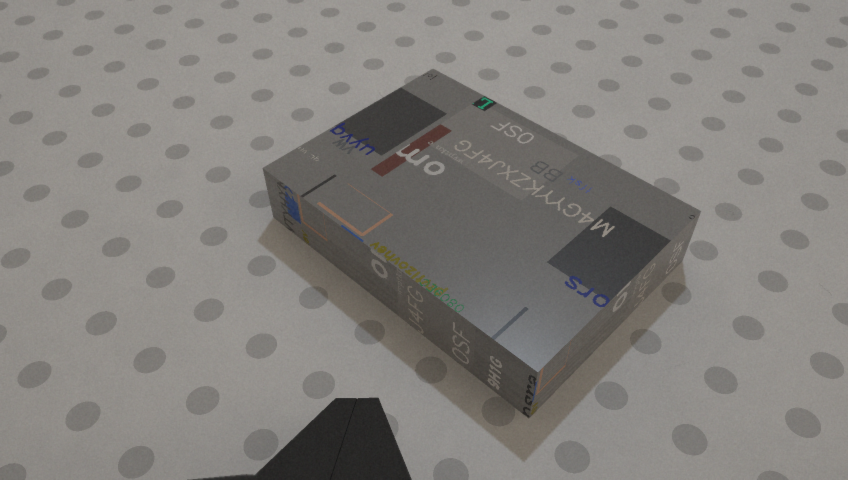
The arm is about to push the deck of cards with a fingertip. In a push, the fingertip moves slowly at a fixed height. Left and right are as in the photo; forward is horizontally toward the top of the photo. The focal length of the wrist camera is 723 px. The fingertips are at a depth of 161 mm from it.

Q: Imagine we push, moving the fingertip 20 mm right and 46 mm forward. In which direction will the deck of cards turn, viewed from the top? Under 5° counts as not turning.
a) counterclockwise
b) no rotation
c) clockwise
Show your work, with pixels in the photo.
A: The push goes from (358, 420) to (442, 264).
In the photo, it goes mostly up.
The center of mass is at (472, 214).
The push's line passes through the center of mass.
Pushing up, through the center of mass, slides it with almost no turn.
Answer: b
